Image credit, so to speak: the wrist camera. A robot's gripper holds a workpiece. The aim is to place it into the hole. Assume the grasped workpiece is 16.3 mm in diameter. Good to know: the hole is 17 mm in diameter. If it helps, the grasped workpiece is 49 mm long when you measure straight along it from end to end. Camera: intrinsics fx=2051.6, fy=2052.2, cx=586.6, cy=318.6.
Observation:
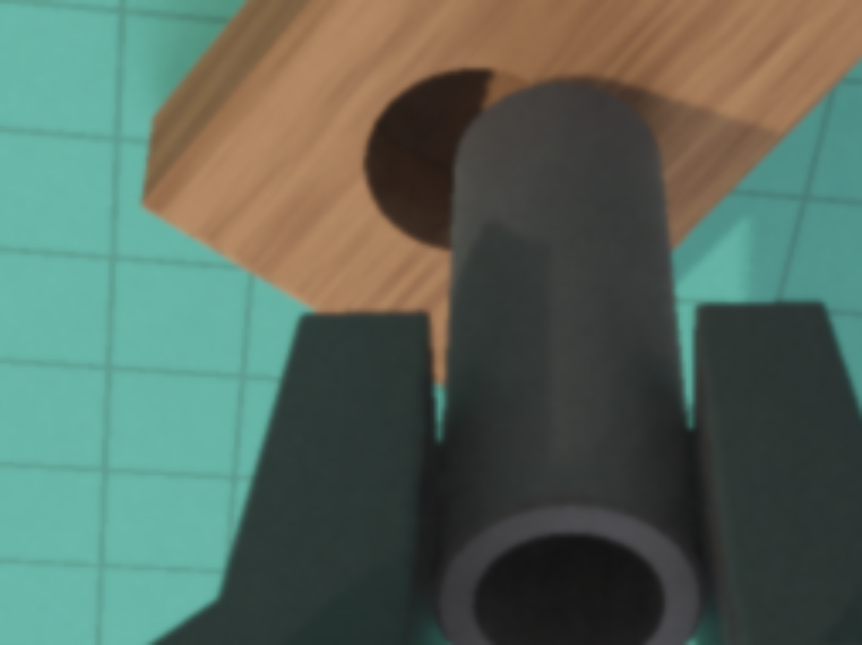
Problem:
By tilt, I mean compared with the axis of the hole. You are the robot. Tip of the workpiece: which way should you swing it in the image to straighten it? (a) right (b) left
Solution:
b
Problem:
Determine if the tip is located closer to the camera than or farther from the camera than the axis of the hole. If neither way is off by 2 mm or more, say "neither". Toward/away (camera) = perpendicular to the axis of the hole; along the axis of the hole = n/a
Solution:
neither
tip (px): (559, 173)
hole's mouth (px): (471, 163)
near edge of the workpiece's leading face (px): (547, 83)
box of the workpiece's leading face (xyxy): [455, 82, 662, 260]
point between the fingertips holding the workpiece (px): (565, 456)
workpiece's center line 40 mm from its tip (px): (567, 509)
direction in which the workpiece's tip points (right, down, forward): [-0.02, -0.58, 0.81]
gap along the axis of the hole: 2 mm
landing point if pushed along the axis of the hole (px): (556, 160)
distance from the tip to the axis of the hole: 7 mm
